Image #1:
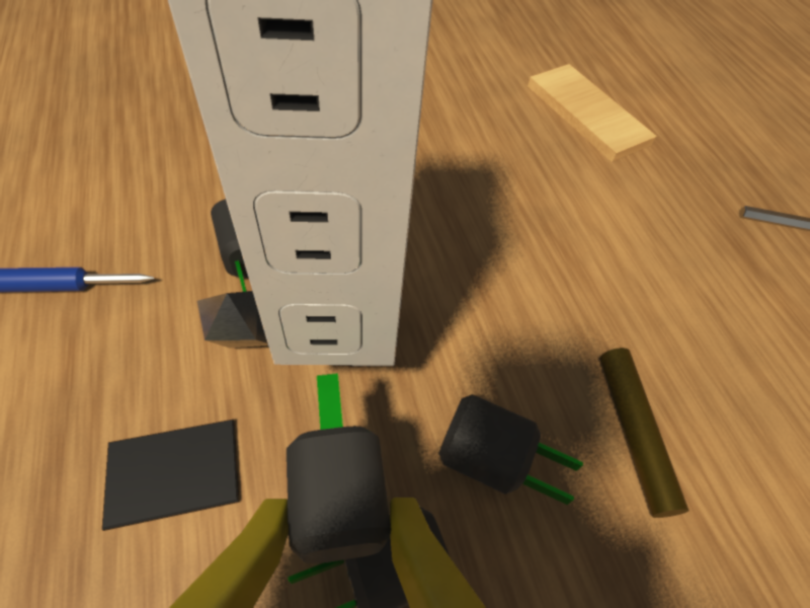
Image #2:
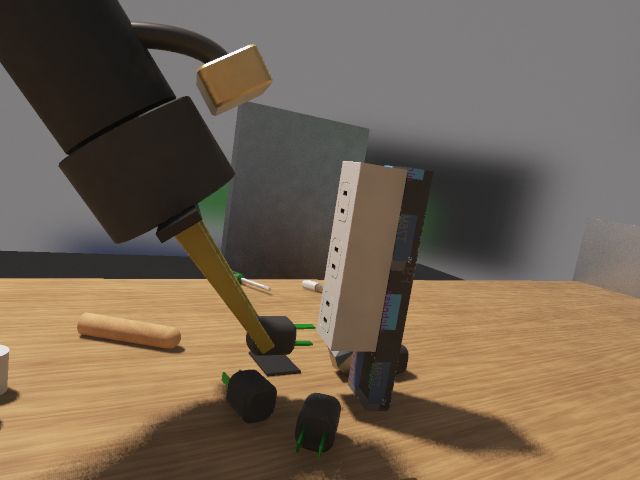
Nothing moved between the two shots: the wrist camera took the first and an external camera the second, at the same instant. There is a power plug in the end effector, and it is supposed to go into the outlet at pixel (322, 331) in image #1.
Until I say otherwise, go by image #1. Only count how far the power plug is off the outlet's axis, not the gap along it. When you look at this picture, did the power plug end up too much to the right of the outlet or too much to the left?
right

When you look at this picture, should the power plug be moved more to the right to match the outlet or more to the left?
left

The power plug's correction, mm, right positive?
-2.7 mm

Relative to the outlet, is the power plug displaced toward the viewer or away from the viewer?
Away from the viewer

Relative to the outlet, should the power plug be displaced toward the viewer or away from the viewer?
Toward the viewer

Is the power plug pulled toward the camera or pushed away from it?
pushed

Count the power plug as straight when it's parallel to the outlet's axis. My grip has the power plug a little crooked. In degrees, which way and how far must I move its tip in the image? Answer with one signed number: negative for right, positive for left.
-7°

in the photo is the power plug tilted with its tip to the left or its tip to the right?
left

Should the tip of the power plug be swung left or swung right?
It should be swung right.
